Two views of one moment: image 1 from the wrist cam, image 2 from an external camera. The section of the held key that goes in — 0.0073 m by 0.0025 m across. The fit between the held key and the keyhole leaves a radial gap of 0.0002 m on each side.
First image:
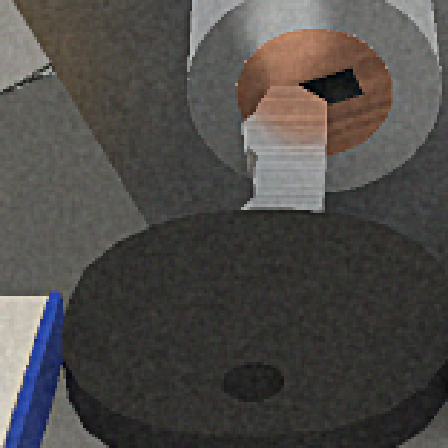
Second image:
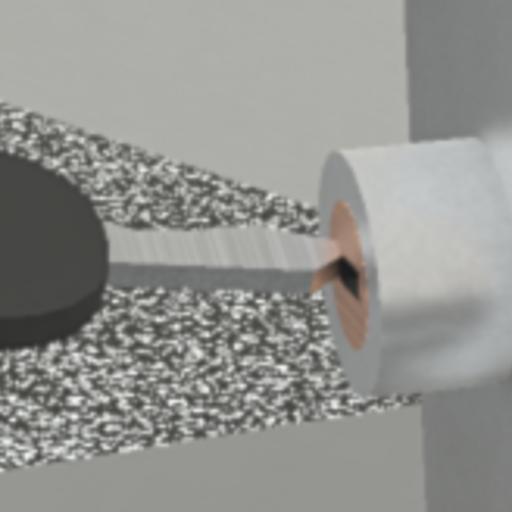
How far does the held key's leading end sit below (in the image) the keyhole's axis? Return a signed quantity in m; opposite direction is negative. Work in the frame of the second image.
-0.0015

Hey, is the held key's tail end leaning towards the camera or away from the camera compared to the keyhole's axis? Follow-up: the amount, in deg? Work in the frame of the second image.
towards, 3°

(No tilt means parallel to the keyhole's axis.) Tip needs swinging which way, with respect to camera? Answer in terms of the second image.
Toward the camera.

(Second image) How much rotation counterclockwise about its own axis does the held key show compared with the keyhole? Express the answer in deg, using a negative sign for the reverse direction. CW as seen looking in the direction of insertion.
-20

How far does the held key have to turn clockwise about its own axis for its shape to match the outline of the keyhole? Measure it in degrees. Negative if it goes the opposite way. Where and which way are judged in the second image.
-20

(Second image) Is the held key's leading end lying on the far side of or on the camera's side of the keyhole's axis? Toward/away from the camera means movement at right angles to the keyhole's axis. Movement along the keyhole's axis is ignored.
far side

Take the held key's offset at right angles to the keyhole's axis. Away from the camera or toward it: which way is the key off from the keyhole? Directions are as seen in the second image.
away

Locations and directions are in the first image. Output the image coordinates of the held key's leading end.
[285, 97]

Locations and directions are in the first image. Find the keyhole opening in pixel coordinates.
[314, 94]

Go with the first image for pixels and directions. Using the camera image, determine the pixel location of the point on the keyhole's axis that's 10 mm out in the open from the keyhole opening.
[317, 166]

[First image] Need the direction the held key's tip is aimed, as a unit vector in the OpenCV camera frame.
[0.00, -0.58, 0.81]

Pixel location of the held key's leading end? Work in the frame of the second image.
[337, 259]

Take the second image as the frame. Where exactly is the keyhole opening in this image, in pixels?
[348, 275]

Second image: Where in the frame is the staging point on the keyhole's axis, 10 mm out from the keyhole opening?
[237, 287]

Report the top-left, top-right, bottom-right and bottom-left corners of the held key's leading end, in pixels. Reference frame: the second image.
[337, 240], [342, 255], [337, 278], [332, 264]

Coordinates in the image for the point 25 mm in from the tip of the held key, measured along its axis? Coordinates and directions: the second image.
[55, 247]

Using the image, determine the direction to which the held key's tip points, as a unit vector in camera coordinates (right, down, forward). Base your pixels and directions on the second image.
[0.93, -0.01, 0.37]

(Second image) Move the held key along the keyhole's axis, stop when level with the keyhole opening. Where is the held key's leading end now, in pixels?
[341, 259]

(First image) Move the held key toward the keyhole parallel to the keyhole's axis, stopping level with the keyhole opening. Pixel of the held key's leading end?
[285, 95]

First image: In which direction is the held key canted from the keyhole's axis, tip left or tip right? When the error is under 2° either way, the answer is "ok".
right

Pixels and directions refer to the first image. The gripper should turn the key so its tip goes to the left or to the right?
So the tip goes to the left.

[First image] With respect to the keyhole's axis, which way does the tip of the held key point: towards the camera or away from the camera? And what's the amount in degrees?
away, 8°

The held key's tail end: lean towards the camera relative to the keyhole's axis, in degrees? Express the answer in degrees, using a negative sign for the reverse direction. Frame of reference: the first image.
+8

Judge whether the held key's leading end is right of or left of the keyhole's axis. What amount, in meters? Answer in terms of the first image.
left, 0.0025 m

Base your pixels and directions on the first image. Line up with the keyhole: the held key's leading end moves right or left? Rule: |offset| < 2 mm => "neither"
right
